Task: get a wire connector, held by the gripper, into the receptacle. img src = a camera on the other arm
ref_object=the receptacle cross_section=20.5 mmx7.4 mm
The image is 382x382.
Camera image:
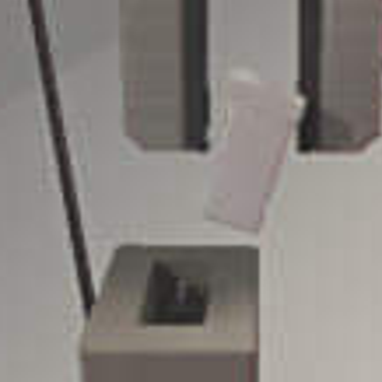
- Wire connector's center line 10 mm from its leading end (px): (256, 121)
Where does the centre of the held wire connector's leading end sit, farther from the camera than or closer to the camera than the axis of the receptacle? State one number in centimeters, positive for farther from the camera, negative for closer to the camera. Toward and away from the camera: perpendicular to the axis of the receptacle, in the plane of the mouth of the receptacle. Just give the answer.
0.30
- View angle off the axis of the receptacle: 68°
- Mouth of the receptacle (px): (178, 290)
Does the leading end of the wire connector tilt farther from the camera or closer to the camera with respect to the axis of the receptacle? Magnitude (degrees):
Closer, 6°
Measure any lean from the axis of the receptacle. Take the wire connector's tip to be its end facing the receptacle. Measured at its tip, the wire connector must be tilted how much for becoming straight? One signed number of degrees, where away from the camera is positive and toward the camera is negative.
+6°
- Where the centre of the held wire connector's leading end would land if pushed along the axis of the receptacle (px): (230, 280)
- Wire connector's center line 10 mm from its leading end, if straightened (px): (228, 118)
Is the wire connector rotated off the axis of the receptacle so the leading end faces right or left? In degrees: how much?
Left, 18°
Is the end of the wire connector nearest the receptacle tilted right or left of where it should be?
left
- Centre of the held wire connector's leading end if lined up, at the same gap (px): (175, 217)
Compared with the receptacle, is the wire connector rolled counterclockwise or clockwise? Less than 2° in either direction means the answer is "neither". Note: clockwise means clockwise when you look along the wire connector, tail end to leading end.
neither
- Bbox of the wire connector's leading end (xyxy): [197, 184, 257, 235]
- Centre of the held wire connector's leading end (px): (229, 208)
